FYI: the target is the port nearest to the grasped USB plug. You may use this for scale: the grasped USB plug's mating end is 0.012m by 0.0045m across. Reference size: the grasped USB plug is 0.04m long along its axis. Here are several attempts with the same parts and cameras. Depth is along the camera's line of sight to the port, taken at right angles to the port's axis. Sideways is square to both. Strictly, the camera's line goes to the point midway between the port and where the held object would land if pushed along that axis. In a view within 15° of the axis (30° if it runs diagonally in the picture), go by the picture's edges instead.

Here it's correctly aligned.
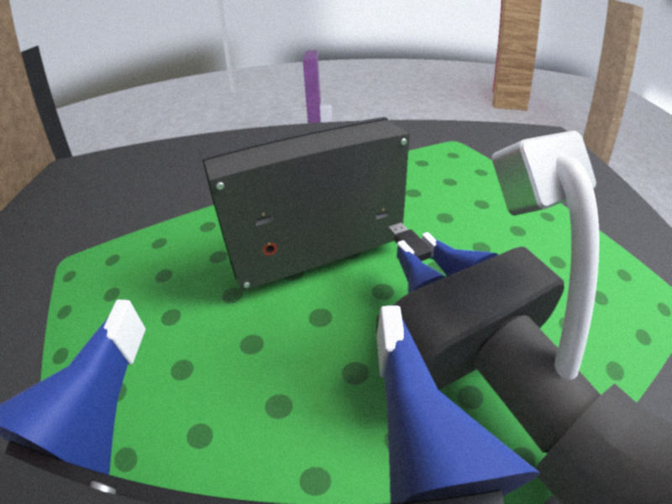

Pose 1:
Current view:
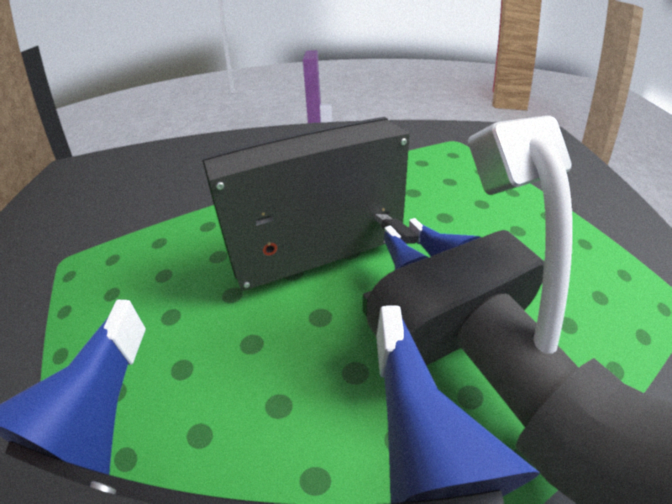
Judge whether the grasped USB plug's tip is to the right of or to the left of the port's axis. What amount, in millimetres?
2.7 mm left
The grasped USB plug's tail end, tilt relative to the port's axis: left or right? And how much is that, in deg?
7 degrees right

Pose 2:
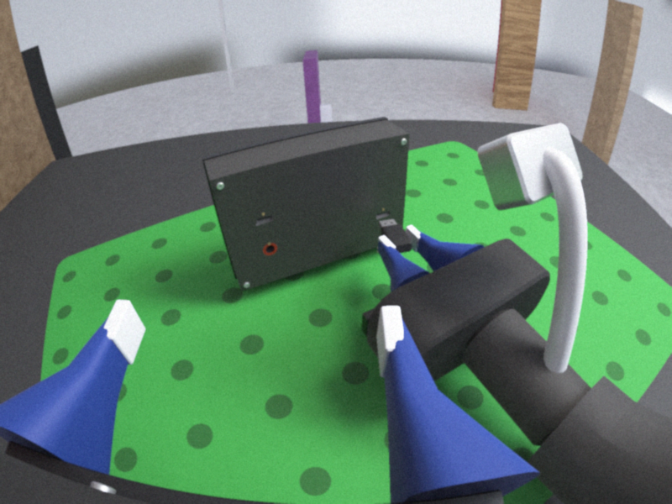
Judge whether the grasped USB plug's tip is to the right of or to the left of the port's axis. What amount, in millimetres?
2.4 mm left
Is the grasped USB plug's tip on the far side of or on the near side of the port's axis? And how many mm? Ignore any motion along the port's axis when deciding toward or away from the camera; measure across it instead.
4.1 mm to the near side
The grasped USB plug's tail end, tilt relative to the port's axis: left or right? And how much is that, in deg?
6 degrees left

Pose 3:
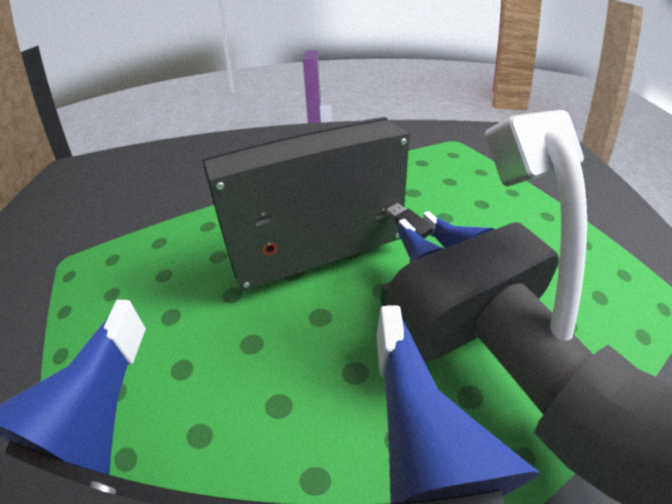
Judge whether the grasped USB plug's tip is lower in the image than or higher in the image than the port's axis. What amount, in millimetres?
9.3 mm higher
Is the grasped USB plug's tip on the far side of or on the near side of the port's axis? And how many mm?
0.8 mm to the far side
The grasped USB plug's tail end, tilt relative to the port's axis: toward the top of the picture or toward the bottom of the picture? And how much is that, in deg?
6 degrees up

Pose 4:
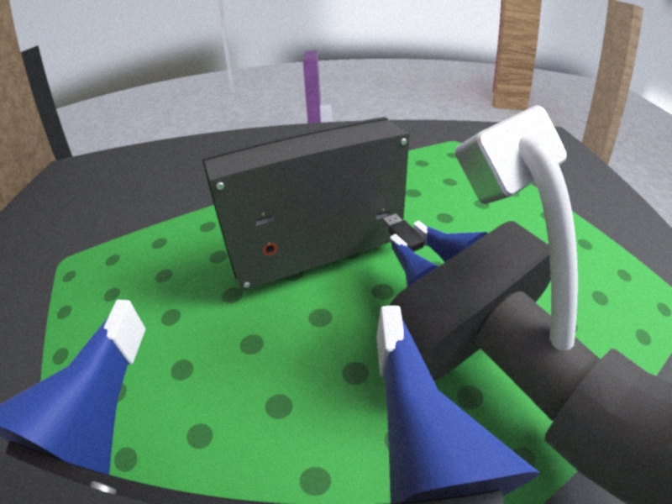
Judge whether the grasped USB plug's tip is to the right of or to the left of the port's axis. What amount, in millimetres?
1.8 mm right
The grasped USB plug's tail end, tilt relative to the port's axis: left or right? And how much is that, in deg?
1 degree left

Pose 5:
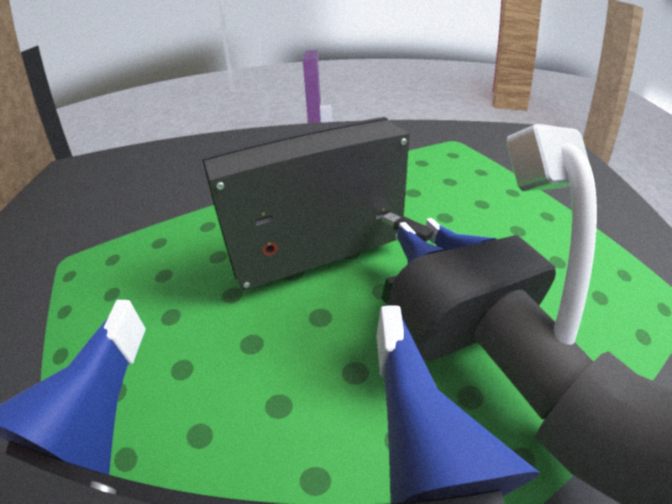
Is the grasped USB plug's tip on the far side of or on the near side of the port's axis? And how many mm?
1.5 mm to the near side
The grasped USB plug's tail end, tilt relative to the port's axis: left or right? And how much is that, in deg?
19 degrees right

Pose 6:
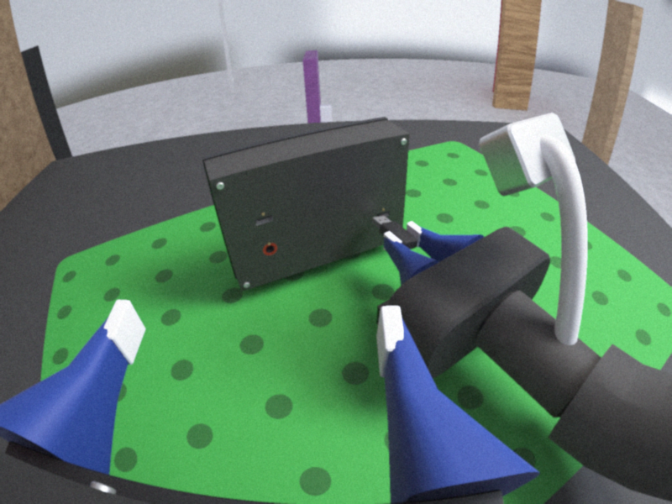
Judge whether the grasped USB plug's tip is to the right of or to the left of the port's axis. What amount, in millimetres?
5.4 mm left
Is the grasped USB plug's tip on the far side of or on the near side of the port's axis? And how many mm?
6.9 mm to the near side
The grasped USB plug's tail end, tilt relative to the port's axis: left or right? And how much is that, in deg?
6 degrees right

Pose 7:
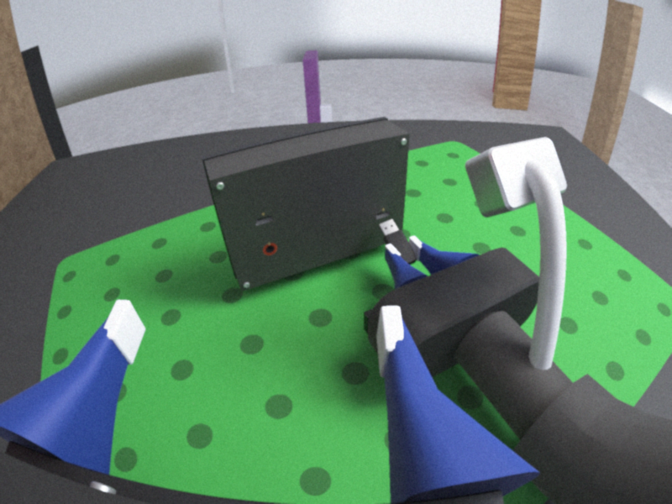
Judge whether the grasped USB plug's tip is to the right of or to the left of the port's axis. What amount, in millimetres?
3.1 mm left
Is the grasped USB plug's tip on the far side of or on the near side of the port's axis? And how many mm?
2.9 mm to the far side
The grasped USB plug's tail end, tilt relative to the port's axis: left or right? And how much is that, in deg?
13 degrees left
